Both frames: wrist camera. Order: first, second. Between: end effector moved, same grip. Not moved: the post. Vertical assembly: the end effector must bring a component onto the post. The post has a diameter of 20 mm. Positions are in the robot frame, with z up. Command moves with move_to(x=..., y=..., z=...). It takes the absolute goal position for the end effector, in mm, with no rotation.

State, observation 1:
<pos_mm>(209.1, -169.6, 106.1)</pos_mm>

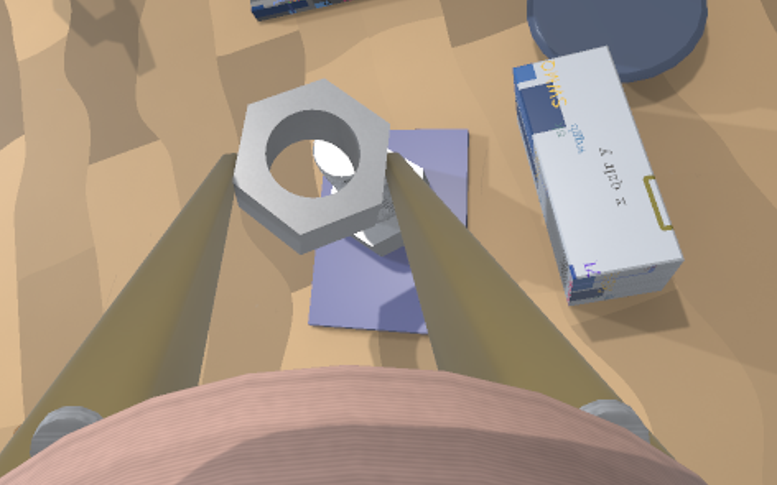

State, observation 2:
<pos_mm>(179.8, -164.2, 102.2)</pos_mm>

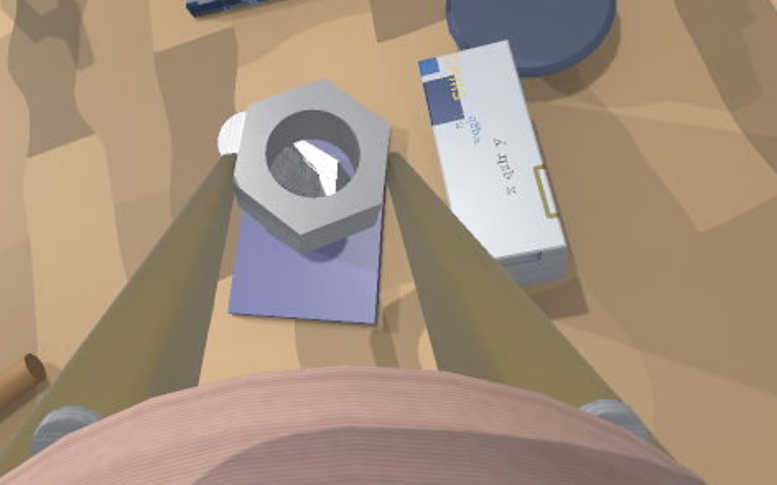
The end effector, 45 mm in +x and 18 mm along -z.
move_to(x=224.8, y=-164.2, z=84.2)
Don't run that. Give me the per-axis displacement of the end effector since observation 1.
(-29.3, 5.4, -3.9)
